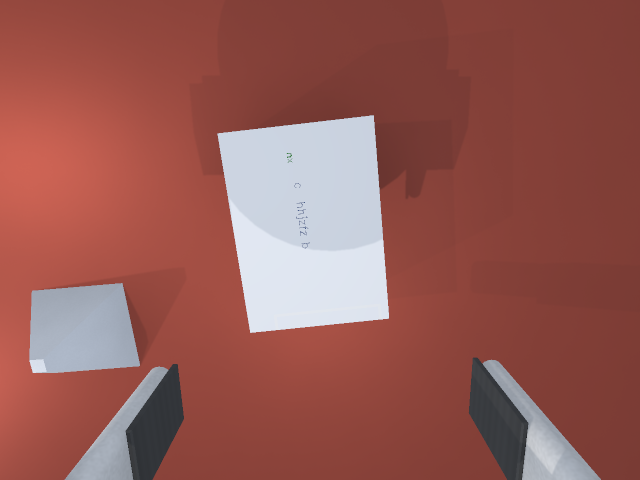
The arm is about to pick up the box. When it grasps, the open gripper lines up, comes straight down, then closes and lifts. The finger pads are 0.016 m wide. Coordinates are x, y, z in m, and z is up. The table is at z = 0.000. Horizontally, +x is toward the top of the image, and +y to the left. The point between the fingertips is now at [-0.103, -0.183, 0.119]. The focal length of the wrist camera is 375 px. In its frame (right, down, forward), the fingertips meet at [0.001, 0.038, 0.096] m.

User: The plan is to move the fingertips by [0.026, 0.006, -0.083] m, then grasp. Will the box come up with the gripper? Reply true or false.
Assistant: true

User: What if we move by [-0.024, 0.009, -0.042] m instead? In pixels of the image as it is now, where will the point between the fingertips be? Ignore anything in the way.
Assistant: [300, 378]

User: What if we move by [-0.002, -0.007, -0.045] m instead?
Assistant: [342, 321]

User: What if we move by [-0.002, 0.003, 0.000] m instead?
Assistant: [314, 393]

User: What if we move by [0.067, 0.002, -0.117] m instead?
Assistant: [318, 138]

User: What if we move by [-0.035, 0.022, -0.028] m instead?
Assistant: [260, 429]
